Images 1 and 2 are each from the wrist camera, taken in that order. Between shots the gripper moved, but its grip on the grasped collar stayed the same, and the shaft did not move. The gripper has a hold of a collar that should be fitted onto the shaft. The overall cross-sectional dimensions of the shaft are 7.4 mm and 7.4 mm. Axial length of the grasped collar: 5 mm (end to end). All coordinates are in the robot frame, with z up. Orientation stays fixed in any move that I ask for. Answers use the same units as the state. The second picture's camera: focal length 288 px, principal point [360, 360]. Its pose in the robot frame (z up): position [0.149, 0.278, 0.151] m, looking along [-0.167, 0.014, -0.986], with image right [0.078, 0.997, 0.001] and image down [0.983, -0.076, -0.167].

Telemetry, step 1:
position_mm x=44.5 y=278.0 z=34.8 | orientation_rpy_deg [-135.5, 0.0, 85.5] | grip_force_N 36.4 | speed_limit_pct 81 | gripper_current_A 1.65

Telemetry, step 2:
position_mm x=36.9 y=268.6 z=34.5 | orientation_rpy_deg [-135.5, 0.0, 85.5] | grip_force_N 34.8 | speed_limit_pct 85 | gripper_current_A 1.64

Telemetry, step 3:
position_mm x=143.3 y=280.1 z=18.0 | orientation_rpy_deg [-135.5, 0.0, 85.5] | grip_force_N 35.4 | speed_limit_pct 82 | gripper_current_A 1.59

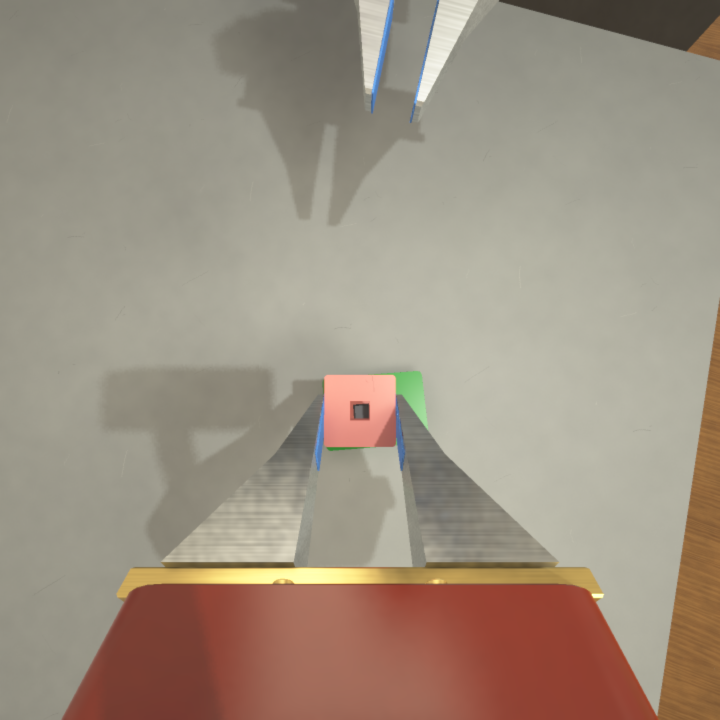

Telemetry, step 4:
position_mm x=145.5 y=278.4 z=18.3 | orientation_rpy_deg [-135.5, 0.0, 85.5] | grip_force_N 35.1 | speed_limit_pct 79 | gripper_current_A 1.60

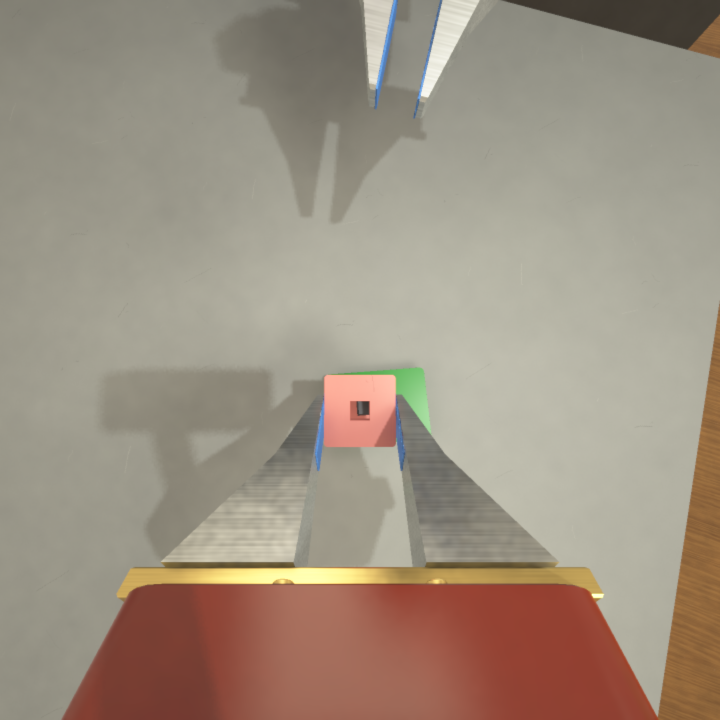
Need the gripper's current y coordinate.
278.4

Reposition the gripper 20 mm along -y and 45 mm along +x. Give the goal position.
x=190.5 y=258.4 z=18.3

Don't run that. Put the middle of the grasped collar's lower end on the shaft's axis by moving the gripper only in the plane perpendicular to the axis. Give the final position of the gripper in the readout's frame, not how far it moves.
x=144.7 y=280.7 z=18.3

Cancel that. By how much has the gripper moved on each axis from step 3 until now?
x=2.2 y=-1.7 z=0.3
